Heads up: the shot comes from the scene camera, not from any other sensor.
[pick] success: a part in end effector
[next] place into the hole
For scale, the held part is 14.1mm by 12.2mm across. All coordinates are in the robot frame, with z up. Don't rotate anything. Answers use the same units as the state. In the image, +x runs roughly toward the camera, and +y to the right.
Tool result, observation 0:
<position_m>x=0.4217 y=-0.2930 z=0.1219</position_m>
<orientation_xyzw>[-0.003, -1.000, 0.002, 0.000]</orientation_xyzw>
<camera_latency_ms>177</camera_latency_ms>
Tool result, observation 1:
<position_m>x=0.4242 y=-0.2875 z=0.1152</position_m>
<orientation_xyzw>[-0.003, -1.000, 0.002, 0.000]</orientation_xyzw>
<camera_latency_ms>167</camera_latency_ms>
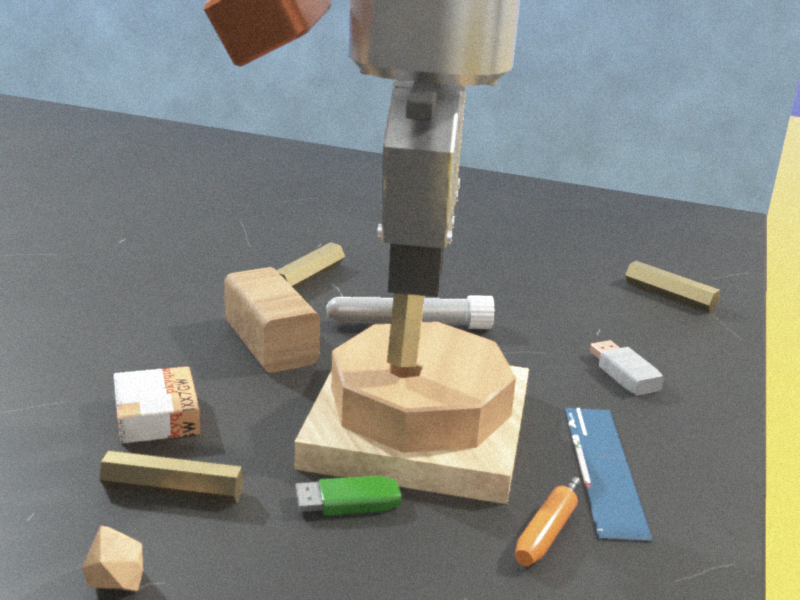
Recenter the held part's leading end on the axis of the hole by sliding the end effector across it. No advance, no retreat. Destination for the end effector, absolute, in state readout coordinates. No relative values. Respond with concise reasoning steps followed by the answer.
Now at x=0.4242 y=-0.2875 z=0.1152
Move by x=-0.0061 y=0.0010 z=0.0000
x: 0.4242 - 0.0061 = 0.4181
y: -0.2875 + 0.0010 = -0.2865
z: 0.1152 + 0.0000 = 0.1152
So: x=0.4181 y=-0.2865 z=0.1152
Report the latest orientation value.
[-0.003, -1.000, 0.002, 0.000]
